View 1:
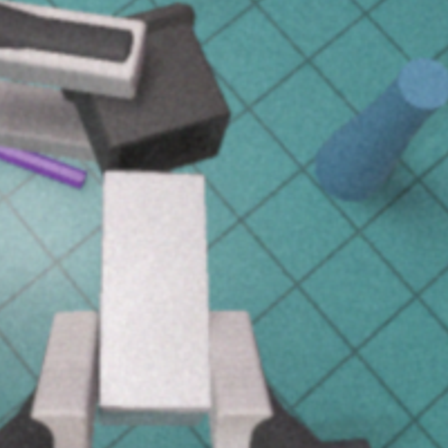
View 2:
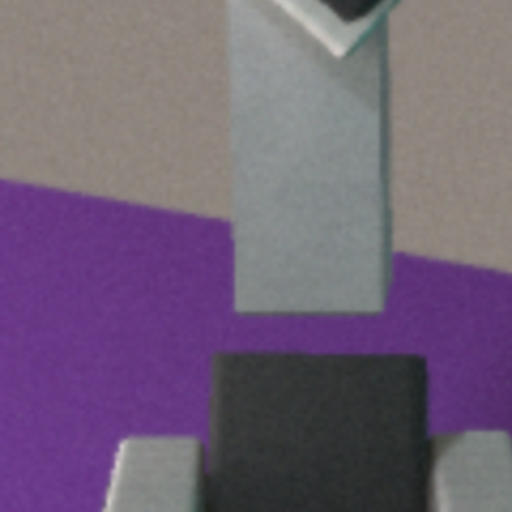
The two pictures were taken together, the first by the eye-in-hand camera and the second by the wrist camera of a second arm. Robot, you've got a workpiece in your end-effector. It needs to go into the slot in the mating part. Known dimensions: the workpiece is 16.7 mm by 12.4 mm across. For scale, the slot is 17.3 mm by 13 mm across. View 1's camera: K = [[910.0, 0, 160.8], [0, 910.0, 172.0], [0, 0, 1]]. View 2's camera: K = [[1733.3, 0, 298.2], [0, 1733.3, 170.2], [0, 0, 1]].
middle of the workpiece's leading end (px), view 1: (151, 186)
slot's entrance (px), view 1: (167, 152)
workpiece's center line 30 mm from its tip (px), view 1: (151, 355)
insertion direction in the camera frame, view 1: [-0.35, -0.86, 0.37]
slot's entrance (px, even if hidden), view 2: (326, 371)
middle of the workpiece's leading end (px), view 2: (317, 300)
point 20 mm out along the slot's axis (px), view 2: (331, 158)
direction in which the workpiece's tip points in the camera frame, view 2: [0.02, 0.99, 0.10]
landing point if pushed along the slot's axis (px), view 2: (316, 363)
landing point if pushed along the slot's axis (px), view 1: (140, 159)

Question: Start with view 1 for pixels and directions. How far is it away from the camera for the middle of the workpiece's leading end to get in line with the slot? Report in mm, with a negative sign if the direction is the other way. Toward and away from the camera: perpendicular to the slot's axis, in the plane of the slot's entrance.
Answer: 2

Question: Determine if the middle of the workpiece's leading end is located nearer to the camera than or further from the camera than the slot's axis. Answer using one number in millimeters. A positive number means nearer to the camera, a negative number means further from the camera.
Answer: 2

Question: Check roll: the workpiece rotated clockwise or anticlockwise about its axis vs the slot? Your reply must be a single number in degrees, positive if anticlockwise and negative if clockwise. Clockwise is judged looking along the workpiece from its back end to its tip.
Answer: -1

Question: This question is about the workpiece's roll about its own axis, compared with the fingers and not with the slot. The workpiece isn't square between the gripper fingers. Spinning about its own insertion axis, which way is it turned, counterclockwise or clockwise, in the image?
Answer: clockwise

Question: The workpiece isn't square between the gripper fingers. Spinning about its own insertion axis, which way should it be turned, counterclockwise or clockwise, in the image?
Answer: counterclockwise

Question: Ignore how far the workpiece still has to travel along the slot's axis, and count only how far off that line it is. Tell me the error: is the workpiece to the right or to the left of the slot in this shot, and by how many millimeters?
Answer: To the left, 5 millimeters

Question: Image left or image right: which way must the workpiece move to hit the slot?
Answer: Image right

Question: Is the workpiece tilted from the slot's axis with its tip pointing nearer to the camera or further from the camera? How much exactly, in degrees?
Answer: further, 6°

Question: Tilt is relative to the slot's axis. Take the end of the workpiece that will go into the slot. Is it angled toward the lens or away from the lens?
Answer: Away from the lens
